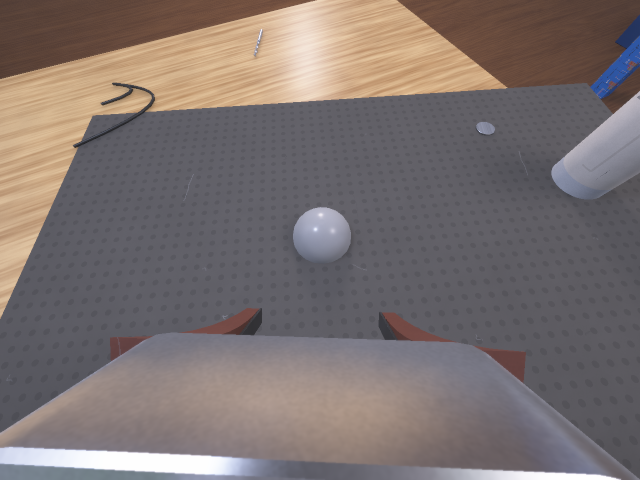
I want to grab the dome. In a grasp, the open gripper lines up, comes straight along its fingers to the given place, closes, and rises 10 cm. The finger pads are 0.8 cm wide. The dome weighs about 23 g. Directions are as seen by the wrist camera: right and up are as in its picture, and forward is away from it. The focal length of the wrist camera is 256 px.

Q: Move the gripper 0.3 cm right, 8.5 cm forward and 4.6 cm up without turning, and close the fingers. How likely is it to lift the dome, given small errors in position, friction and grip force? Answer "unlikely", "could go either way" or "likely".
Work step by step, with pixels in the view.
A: Open fingertips: [288, 231] and [358, 232]
Their height above the table: 2.0 cm
Way in: clear.
The fingers overlap it by 0.7 cm from their tips.
They meet a corner or a slope.
That's too steep for friction to hold.
Answer: unlikely
